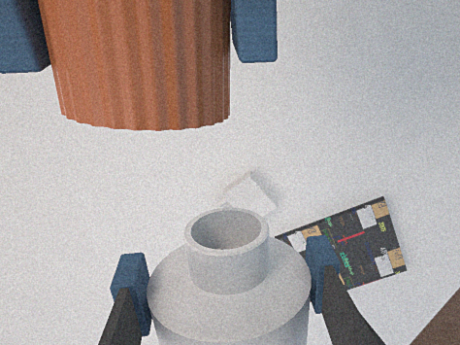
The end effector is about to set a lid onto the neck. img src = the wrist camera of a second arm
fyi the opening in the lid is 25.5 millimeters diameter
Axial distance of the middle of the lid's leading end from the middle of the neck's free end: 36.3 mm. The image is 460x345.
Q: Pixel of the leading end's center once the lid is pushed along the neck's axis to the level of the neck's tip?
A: (178, 253)
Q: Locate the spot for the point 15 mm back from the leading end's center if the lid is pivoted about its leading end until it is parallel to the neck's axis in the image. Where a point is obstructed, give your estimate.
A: (134, 25)
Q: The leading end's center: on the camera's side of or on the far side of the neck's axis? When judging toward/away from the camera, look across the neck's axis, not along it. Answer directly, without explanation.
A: camera's side
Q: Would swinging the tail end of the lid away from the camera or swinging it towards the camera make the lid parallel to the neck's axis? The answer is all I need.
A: towards
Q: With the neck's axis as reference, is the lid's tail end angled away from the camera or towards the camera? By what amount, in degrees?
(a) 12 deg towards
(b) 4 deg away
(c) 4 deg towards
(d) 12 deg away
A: b
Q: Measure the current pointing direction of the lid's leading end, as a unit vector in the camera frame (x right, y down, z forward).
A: [-0.09, 0.87, 0.48]
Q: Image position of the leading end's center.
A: (150, 110)
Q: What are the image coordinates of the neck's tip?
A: (226, 228)
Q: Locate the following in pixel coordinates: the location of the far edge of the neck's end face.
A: (221, 207)
